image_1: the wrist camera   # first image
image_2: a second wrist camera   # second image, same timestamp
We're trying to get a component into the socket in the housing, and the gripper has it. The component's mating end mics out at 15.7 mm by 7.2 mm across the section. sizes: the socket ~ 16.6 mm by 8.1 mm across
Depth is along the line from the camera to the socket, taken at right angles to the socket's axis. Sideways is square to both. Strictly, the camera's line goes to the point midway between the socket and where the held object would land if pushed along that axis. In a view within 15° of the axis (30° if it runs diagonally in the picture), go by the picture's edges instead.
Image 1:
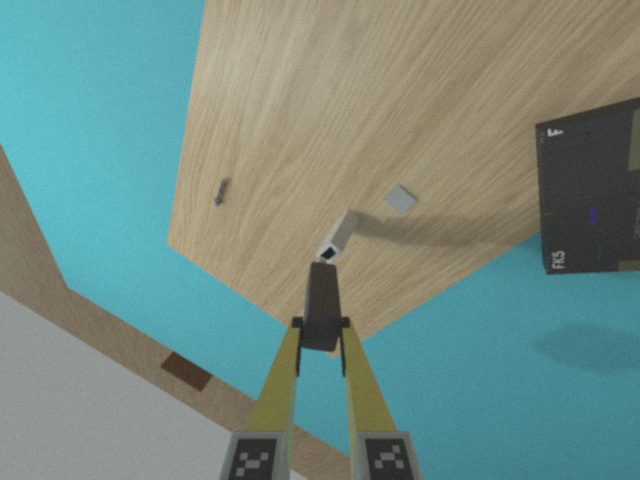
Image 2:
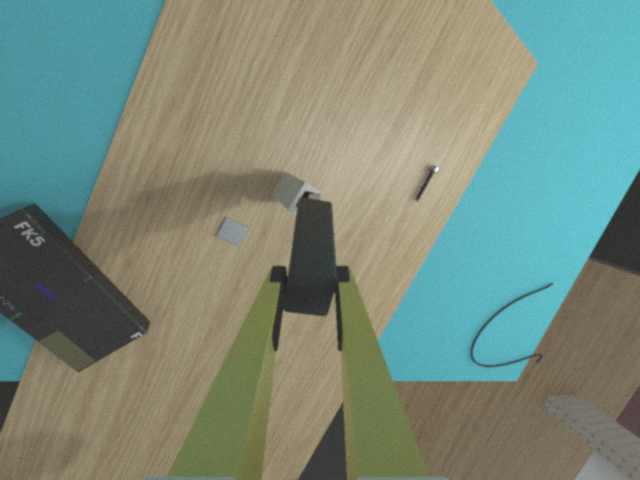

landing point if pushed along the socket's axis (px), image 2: (306, 198)
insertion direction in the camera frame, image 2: [-0.36, -0.32, 0.88]

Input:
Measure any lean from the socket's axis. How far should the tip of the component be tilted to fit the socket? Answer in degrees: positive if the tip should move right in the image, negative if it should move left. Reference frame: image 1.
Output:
+13.5°

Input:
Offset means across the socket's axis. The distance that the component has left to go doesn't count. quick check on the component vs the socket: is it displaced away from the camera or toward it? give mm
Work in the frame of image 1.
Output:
away from the camera, 2.0 mm

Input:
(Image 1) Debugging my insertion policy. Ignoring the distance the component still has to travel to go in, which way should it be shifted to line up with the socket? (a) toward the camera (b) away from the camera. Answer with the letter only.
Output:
a
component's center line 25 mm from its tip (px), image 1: (321, 282)
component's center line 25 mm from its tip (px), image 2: (312, 224)
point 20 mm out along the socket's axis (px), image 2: (314, 208)
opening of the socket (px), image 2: (304, 201)

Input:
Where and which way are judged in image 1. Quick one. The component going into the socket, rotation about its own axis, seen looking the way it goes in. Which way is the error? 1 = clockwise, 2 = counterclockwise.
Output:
2
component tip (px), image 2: (313, 203)
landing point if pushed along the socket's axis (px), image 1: (327, 255)
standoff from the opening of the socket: 13.6 mm

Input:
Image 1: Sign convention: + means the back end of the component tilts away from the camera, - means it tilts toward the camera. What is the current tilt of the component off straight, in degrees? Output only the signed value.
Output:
-22.0

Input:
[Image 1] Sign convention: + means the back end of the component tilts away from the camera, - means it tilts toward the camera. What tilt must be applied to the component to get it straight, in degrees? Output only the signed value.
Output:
+22.0

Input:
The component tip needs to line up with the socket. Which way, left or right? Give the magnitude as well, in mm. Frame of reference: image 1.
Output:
0.6 mm right
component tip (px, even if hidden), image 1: (321, 265)
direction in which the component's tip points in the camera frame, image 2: [0.00, -0.58, 0.82]
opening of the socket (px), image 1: (328, 254)

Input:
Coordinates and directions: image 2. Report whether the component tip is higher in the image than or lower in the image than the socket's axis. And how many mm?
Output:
1.7 mm higher

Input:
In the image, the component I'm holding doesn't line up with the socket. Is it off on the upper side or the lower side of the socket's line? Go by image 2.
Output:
upper
